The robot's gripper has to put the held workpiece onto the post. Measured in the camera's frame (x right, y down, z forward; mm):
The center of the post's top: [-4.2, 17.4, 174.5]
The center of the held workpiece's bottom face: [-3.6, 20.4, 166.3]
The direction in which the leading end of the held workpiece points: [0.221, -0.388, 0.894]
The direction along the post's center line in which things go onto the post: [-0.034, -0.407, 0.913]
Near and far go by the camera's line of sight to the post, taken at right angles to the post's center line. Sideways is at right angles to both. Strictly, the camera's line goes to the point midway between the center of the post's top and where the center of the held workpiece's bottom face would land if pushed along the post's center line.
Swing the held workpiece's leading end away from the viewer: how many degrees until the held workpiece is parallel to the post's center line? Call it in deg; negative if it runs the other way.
-1
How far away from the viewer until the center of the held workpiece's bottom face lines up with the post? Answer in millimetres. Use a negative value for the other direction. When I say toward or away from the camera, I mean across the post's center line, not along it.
+0.6
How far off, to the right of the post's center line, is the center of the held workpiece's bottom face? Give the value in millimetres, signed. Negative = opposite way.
+0.3
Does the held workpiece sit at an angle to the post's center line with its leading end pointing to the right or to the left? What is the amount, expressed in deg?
right, 15°
